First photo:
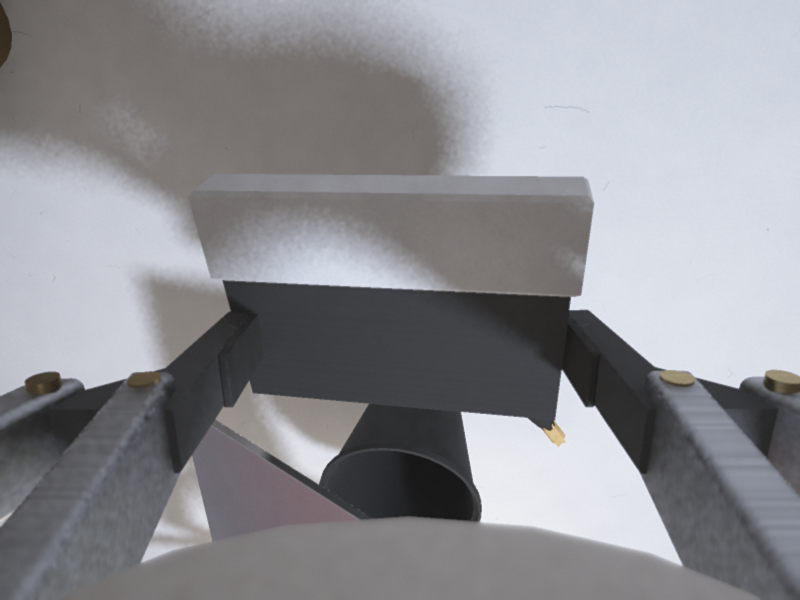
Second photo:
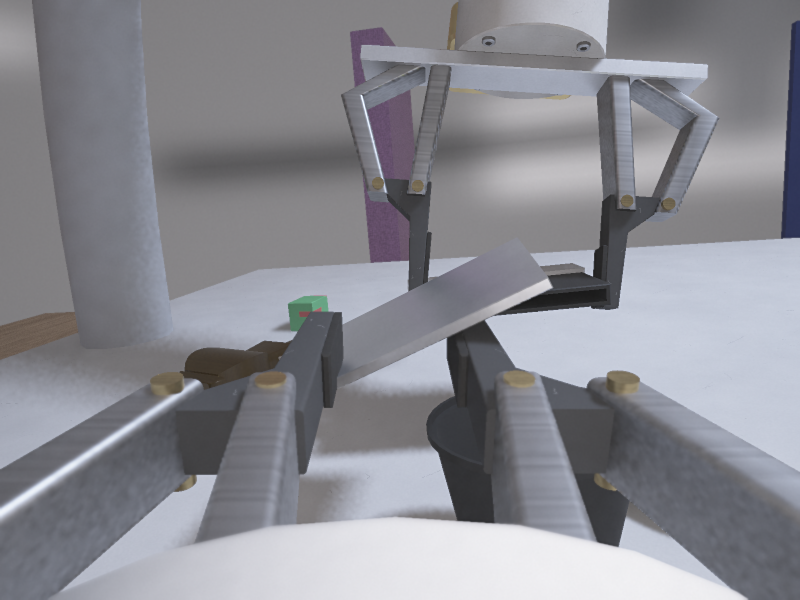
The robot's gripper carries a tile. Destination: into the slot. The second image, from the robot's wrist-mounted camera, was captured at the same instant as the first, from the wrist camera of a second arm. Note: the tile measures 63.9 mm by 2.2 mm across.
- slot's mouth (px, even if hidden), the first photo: (399, 396)
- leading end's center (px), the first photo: (274, 461)
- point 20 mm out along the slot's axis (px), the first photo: (403, 455)
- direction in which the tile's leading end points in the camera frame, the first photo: [0.05, -0.82, -0.57]
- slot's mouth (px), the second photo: (511, 304)
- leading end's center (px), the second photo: (428, 285)
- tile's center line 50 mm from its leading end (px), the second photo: (410, 322)
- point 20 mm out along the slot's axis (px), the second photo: (522, 315)
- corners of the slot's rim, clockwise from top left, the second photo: (416, 307), (606, 288), (606, 300), (417, 319)
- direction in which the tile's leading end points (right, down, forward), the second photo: [0.14, -0.20, 0.97]
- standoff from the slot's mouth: 1.34 cm
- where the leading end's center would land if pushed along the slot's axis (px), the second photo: (426, 279)
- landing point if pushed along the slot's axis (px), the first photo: (264, 420)

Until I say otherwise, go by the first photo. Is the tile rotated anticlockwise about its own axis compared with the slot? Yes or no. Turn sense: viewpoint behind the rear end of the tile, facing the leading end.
yes

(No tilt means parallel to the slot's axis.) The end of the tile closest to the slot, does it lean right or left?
It leans right.

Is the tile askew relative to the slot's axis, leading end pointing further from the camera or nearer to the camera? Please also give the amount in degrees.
nearer, 4 deg

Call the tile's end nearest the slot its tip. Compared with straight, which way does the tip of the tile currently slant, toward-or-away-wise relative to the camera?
Toward the camera

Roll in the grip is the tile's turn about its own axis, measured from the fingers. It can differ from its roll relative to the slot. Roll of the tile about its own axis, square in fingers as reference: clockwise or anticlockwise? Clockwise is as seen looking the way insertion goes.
anticlockwise
